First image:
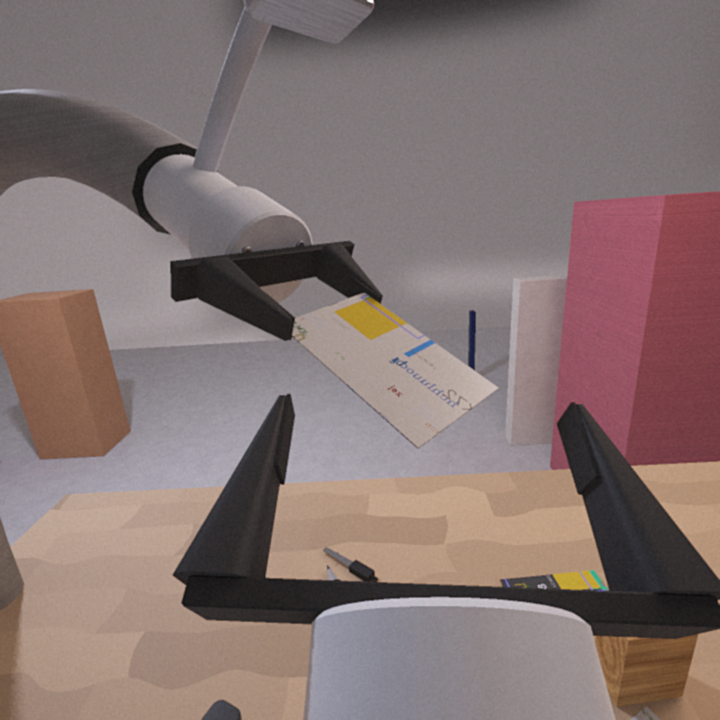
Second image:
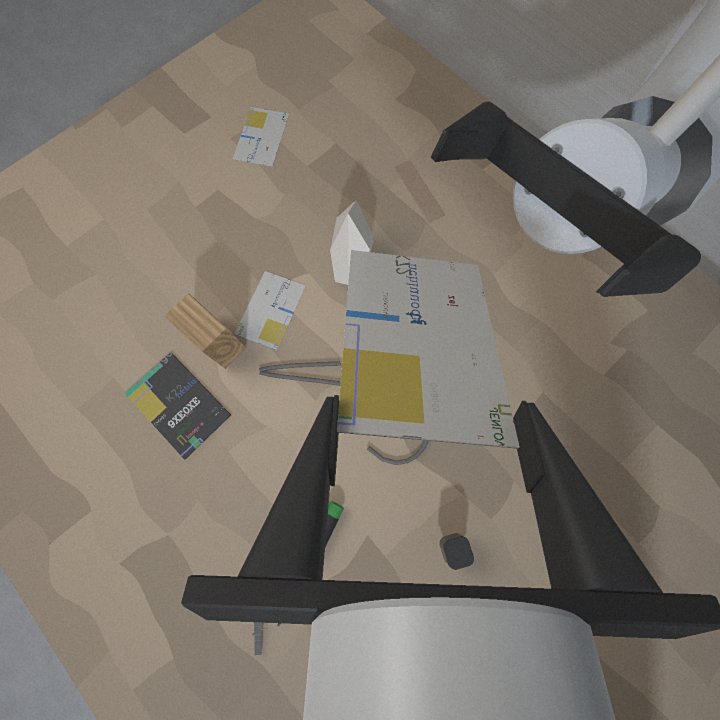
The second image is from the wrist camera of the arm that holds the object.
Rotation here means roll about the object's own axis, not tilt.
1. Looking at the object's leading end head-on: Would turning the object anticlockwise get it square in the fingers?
No
